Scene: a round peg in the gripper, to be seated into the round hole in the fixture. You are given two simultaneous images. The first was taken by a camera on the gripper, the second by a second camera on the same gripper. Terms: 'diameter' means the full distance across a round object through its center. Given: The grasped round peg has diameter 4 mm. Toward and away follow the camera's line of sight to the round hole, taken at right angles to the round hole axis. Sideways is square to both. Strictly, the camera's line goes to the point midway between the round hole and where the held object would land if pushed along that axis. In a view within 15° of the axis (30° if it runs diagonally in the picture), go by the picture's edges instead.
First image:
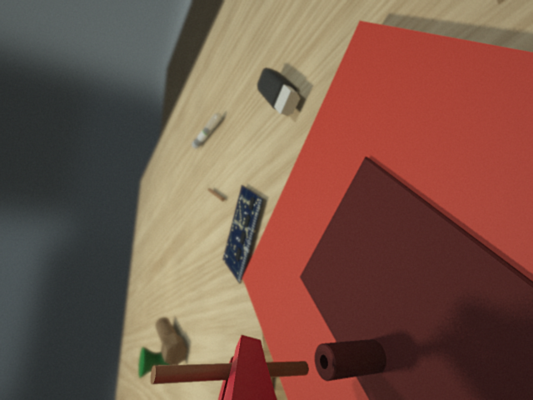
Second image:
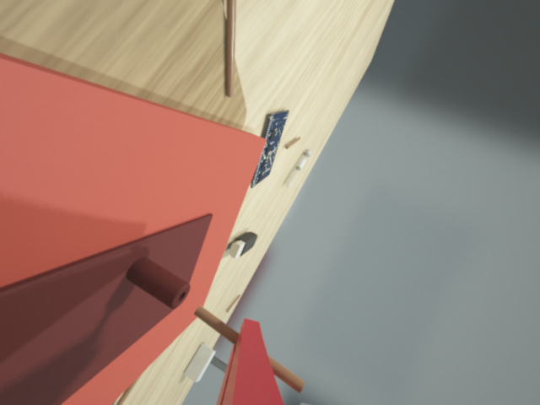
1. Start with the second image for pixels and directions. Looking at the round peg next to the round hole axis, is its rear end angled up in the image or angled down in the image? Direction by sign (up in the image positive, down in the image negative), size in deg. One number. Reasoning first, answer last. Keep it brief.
Tip at [197, 309]
30 mm back along its center line: [262, 358]
If it were straight, that would be at [265, 353]
The difference has a component of 6.0 px down in the image
At about 3.14 px/mm, that's 6.0 / 3.14 = 1.9 mm
Its rear end leans asin(1.9 / 30) = 4° that way, so its tip points up in the image
Answer: -4
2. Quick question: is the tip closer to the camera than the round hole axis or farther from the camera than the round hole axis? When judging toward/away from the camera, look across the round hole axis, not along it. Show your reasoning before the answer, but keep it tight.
The second image: tip at [197, 309], round hole at [181, 296]
The first image: tip at [304, 368], round hole at [323, 361]
Let g be the gap along the axis, d the offset away from the second image's camera, and s the offset downward in the second image
s ≈ 1.0 mm
In the second image it looks 7.7 mm out along the axis: 0.95 g + 0.32 d = 7.7
In the first image it looks 1.1 mm across the axis (down is positive): -0.97 d + 0.23 s = 1.1
Solving: g = 8.4 mm, d = -0.9 mm
Answer: closer
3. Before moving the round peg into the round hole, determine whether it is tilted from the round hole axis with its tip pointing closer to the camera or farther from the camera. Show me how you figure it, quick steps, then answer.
If it were straight, the round peg would be seen about 75° from end-on
It's seen about 80° from end-on
Its rear end leans 80 - 75 = 5° farther from the camera, so its tip points closer to the camera
Answer: closer
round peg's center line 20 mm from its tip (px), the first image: [248, 370]
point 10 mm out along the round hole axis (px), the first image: [298, 364]
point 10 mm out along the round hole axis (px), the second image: [202, 309]
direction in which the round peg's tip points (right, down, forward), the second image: [-0.84, -0.52, 0.17]
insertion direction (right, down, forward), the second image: [-0.88, -0.43, 0.21]
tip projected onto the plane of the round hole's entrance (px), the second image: [179, 298]
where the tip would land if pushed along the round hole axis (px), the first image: [325, 365]
